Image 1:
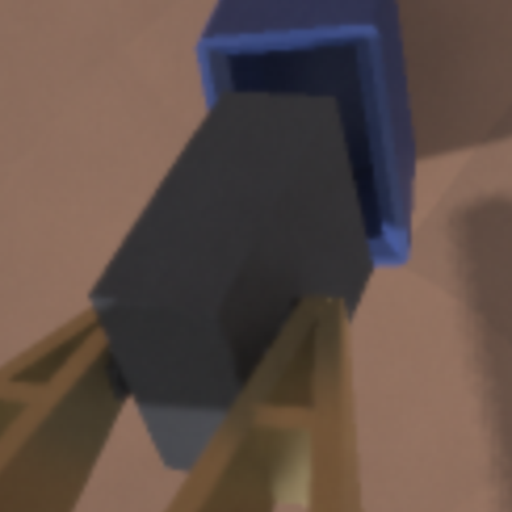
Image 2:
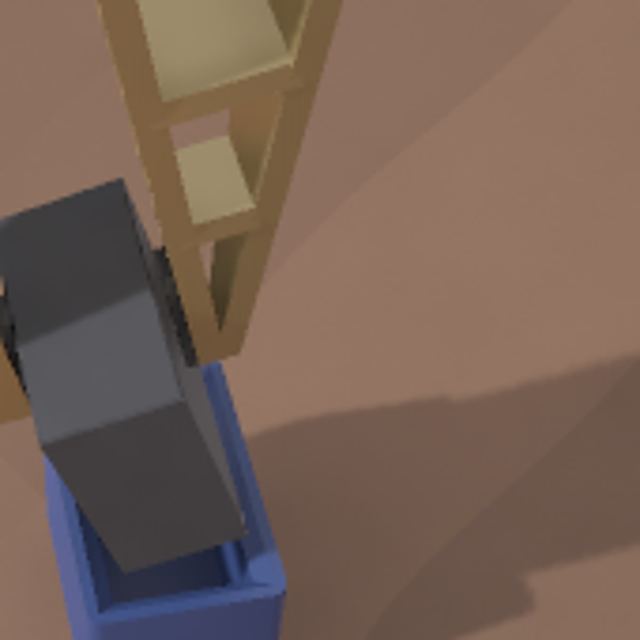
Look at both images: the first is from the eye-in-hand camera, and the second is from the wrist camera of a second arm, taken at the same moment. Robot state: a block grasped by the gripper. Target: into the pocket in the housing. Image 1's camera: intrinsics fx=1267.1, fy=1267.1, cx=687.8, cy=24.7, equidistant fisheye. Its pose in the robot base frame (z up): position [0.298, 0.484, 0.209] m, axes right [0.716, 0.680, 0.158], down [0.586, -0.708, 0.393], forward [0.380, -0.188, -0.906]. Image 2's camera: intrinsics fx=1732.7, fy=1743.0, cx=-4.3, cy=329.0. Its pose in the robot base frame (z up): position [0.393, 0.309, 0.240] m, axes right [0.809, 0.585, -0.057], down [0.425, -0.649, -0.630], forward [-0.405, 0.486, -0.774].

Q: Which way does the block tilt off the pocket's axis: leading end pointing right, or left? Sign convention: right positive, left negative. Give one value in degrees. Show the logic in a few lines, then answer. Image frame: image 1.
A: Leading end at (300, 181)
30 mm back along its center line: (209, 354)
If it were straight, that would be at (270, 327)
The difference has a component of 56.3 px left
At about 9.47 px/mm, that's 56.3 / 9.47 = 5.9 mm
Its rear end leans asin(5.9 / 30) = 11° that way, so its leading end points right
=> 11
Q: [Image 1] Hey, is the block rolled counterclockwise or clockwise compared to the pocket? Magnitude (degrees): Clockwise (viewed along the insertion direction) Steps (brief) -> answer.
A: Across its leading end, its midline runs from (247, 177) to (356, 185)
Matched to the pocket, that would run from (247, 176) to (356, 186)
So it's rolled about 1° counterclockwise
=> Counterclockwise, 1°
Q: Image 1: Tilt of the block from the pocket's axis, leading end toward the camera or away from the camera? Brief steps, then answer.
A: Leading end at (300, 181)
30 mm back along its center line: (209, 354)
If it were straight, that would be at (270, 327)
The difference has a component of 48.5 px away from the camera
At about 7.39 px/mm, that's 48.5 / 7.39 = 6.6 mm
Its rear end leans asin(6.6 / 30) = 13° that way, so its leading end points toward the camera
=> Toward
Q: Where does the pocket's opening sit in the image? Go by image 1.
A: (305, 157)
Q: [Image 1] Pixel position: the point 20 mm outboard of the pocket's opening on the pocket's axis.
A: (287, 242)
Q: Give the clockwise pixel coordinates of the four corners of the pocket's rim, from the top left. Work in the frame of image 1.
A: (224, 61), (354, 50), (383, 245), (262, 254)
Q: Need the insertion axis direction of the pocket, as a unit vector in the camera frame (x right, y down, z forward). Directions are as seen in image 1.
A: [-0.16, -0.39, 0.91]
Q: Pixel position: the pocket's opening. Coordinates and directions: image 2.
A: (157, 482)
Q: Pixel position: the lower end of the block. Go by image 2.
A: (159, 452)
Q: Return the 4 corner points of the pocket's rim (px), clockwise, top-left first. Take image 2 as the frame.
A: (68, 399), (198, 378), (253, 572), (112, 595)
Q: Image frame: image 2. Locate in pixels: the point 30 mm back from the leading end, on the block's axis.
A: (97, 335)
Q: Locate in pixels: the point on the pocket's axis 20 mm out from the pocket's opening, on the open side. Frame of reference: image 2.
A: (160, 380)
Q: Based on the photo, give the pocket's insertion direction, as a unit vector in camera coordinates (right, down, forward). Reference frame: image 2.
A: [0.06, 0.63, 0.77]
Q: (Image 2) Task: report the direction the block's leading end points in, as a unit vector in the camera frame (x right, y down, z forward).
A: [0.29, 0.46, 0.84]
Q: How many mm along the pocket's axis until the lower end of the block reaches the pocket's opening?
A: 6.1 mm
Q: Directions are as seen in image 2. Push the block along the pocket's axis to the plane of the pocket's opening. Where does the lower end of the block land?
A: (158, 482)
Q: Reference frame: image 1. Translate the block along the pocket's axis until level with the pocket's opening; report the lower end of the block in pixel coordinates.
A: (306, 157)
